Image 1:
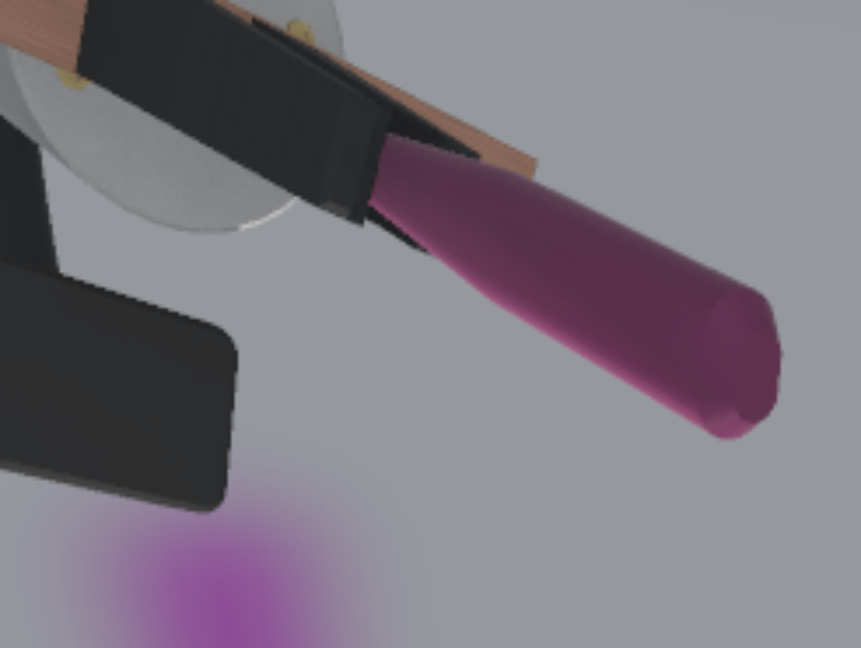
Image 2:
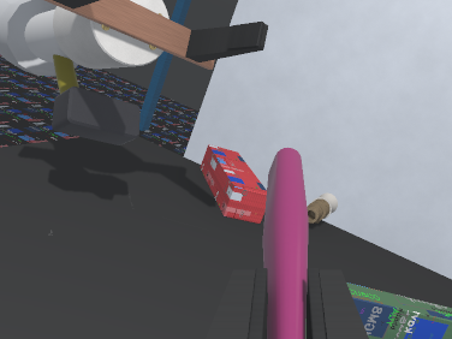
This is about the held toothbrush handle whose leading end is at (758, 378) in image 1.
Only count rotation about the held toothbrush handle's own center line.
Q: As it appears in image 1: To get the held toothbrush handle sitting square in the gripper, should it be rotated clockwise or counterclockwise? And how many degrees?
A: 21° clockwise
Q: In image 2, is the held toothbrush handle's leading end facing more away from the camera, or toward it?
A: Away
